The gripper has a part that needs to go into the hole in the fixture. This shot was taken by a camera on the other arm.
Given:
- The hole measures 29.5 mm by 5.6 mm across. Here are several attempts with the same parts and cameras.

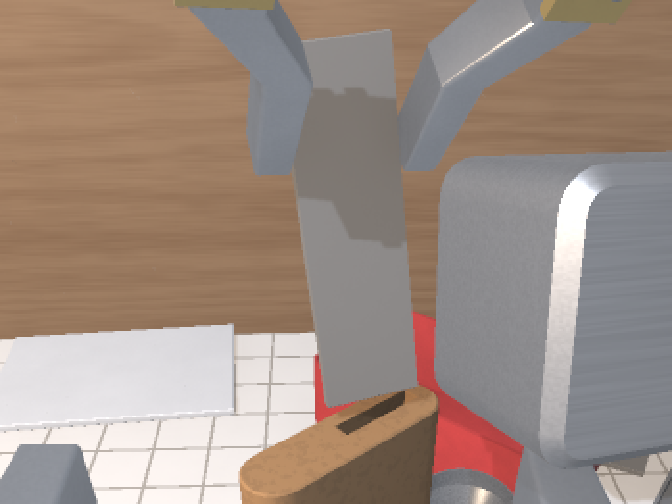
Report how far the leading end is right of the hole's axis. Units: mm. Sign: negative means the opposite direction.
-1.9
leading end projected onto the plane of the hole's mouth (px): [371, 415]
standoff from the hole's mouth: 7.7 mm

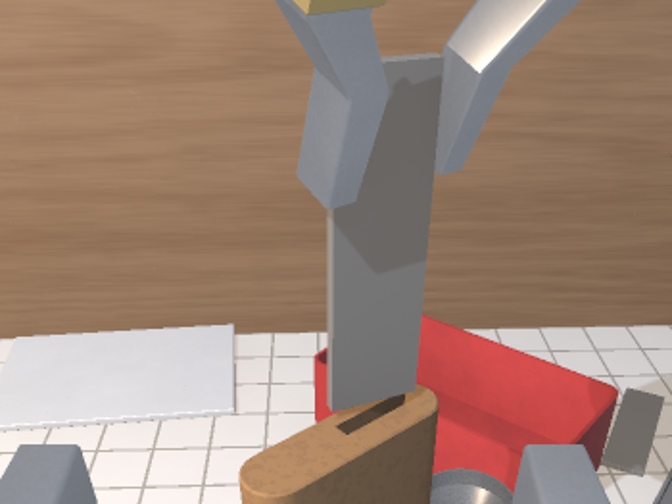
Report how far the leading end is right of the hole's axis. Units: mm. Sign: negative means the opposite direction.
-1.8
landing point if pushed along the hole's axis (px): [371, 407]
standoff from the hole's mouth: 3.5 mm

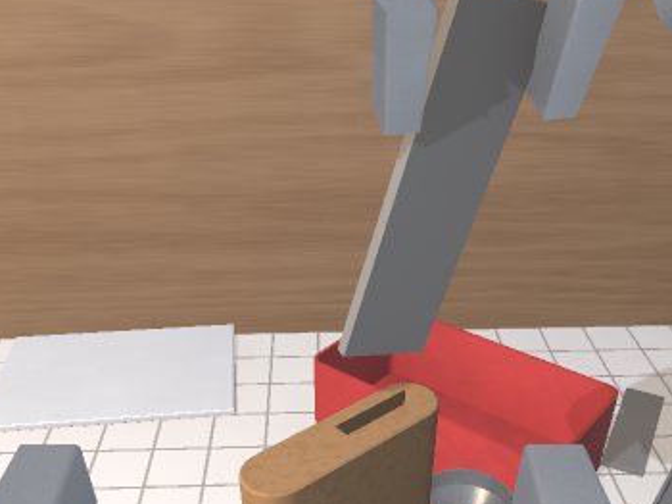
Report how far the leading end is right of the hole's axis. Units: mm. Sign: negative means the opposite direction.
0.5
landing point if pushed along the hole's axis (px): [379, 407]
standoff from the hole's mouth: 20.2 mm
